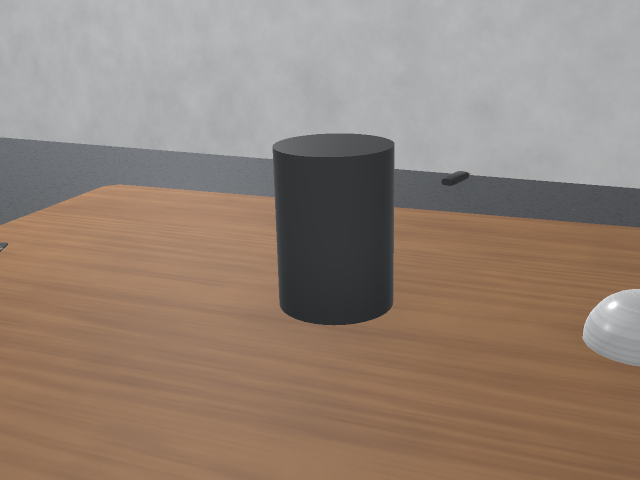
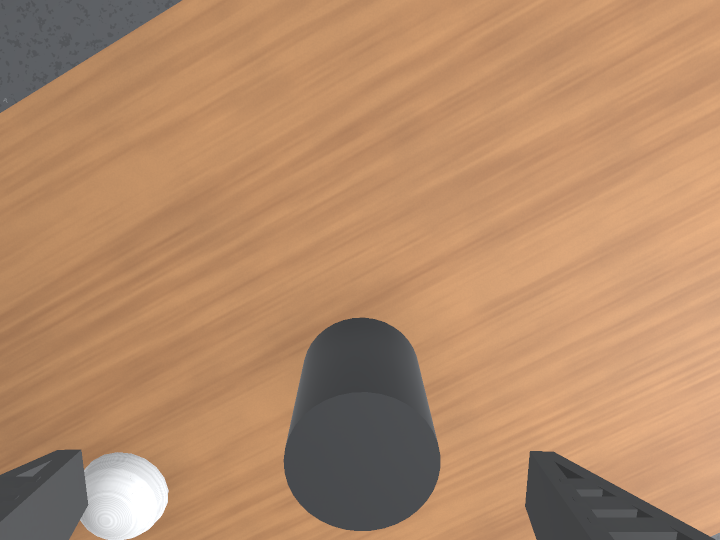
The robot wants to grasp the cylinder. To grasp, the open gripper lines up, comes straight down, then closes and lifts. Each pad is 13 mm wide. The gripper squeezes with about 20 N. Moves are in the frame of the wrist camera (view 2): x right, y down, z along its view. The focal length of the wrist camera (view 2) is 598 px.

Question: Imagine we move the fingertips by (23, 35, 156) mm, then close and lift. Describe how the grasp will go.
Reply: It's held firmly, and lifts cleanly.

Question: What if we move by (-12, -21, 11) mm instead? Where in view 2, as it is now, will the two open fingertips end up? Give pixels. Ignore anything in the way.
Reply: (54, 367) and (458, 368)

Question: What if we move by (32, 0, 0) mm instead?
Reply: (242, 477) and (684, 479)

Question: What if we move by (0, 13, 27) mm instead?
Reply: (134, 494) and (497, 495)

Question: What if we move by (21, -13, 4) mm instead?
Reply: (191, 408) and (619, 410)
